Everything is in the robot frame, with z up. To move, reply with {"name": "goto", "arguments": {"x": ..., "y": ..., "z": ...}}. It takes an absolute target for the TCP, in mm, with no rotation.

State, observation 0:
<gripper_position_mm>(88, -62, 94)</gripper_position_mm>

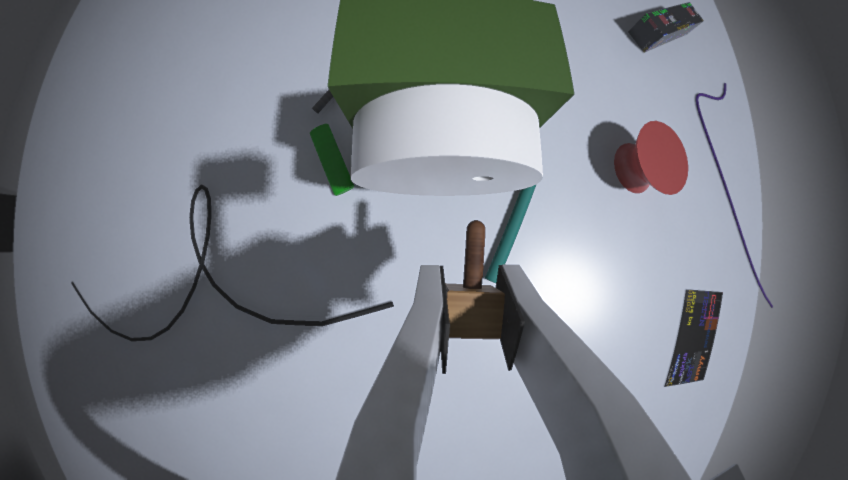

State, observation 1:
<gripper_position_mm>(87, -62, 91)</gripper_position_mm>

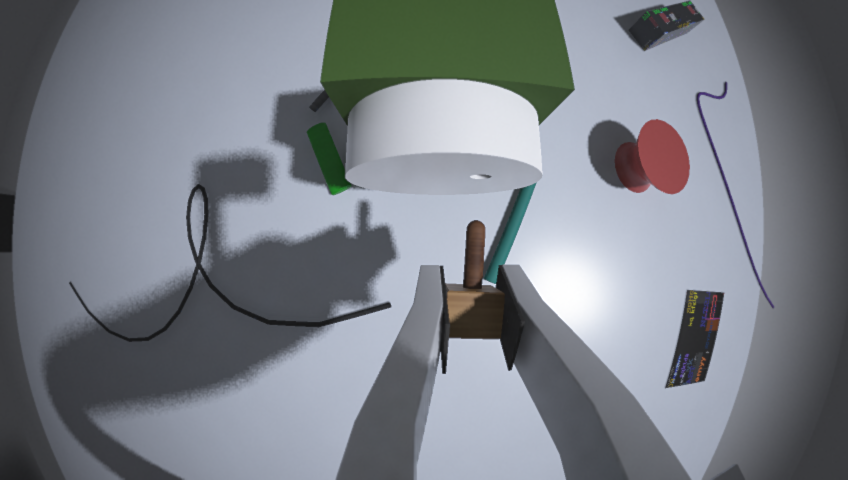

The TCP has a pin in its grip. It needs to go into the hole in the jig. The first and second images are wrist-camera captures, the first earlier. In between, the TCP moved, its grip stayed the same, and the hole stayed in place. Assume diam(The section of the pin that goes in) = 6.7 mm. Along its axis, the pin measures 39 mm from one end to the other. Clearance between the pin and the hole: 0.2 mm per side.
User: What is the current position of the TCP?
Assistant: (87, -62, 91)

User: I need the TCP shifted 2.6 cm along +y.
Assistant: {"name": "goto", "arguments": {"x": 87, "y": -36, "z": 91}}
